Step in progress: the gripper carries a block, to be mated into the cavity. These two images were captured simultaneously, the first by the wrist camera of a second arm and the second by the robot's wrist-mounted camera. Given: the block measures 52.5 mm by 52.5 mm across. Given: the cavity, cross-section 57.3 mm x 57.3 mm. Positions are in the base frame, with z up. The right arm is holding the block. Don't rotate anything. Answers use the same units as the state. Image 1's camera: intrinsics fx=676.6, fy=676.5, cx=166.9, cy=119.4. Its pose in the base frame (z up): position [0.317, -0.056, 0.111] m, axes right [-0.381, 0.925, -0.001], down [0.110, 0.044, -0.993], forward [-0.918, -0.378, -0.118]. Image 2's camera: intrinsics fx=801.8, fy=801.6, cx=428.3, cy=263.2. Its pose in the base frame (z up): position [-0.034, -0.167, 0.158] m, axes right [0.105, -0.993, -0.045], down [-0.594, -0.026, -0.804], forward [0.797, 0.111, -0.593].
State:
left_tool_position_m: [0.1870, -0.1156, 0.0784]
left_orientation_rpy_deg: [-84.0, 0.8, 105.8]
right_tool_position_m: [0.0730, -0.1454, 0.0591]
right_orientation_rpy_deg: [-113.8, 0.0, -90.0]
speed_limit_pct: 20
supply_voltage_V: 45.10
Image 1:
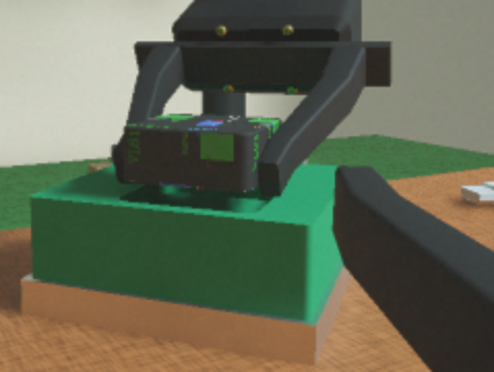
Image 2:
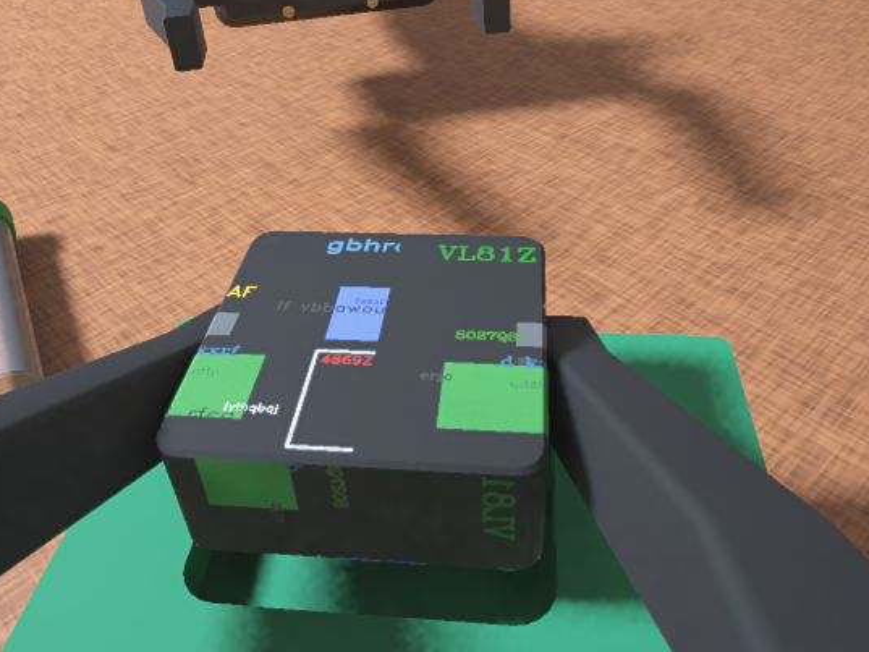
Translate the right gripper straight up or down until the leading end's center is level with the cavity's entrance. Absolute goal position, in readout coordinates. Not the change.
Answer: [0.0730, -0.1454, 0.0519]
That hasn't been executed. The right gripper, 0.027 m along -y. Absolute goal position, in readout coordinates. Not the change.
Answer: [0.0730, -0.1724, 0.0591]
